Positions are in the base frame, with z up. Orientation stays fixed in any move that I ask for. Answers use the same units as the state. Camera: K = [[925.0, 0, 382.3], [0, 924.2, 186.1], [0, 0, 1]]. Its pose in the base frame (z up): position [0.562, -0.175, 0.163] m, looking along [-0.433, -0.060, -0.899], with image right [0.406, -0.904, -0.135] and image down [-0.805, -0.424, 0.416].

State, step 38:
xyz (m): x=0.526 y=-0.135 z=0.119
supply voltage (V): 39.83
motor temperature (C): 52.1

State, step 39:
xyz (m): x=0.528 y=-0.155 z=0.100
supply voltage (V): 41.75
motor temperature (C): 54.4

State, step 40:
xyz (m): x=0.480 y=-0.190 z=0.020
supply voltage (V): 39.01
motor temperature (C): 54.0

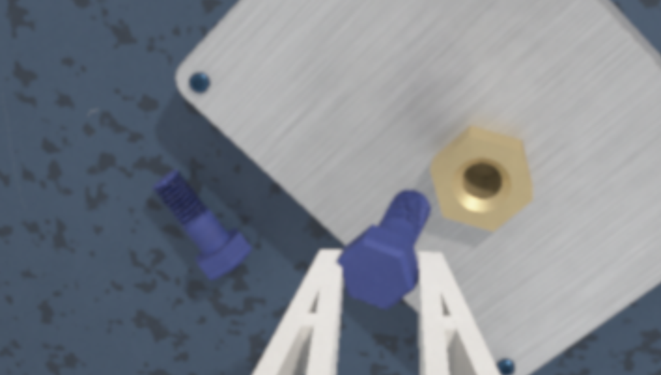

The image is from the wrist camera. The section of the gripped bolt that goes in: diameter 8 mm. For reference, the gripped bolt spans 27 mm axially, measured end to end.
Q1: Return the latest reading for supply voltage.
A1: 39.01 V

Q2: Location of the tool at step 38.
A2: x=0.526 y=-0.135 z=0.119

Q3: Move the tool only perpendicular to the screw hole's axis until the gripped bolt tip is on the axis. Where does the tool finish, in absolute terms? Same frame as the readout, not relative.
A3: x=0.484 y=-0.202 z=0.020
